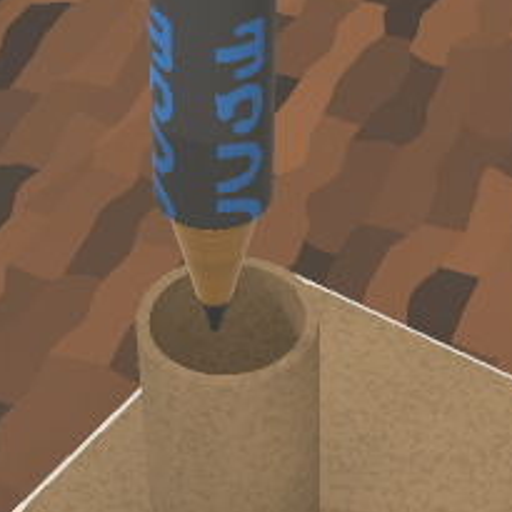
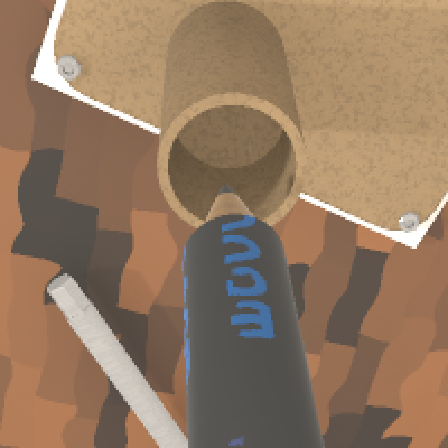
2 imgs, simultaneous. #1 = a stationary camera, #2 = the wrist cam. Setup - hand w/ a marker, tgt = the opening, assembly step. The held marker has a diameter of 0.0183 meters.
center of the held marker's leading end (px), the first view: [214, 326]
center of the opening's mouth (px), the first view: [227, 318]
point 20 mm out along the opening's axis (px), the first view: [223, 227]
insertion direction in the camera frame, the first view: [-0.01, 0.80, 0.60]
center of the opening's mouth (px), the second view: [232, 168]
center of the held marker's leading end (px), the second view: [225, 189]
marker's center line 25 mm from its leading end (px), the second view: [232, 249]
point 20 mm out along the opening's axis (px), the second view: [235, 215]
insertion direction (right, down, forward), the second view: [-0.04, -0.66, 0.75]
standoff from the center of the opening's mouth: 1 mm
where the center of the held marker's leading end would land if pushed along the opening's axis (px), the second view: [225, 186]
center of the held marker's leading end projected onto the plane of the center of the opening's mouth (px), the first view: [215, 332]

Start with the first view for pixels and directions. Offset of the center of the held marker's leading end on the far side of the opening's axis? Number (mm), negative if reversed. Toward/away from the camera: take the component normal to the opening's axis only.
-3

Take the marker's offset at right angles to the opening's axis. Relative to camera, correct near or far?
Far

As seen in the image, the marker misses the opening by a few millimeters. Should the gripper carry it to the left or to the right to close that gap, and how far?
To the right, 2 mm

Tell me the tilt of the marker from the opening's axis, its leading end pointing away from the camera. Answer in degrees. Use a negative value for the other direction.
0

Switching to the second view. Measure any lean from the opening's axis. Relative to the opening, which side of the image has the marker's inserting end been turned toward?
Left

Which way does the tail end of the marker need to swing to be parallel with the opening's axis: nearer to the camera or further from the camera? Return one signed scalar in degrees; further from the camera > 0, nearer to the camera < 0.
0
